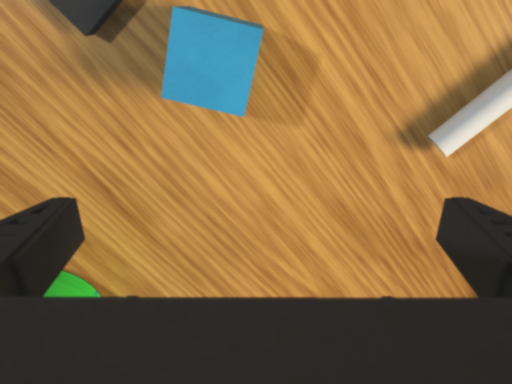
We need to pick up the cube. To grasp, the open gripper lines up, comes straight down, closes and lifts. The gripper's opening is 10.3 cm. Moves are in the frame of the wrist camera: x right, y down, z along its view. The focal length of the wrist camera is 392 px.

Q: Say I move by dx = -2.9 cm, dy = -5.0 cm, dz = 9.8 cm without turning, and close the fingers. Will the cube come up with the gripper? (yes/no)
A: no

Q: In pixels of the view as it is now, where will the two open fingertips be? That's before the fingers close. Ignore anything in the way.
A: (108, 113) and (299, 112)

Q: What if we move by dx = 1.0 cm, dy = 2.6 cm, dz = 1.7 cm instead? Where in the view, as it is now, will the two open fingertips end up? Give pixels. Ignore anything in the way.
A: (134, 293) and (446, 294)

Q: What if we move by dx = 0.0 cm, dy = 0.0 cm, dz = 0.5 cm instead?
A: (89, 217) and (432, 217)

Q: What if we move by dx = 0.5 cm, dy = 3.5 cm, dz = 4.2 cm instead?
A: (140, 299) and (401, 300)
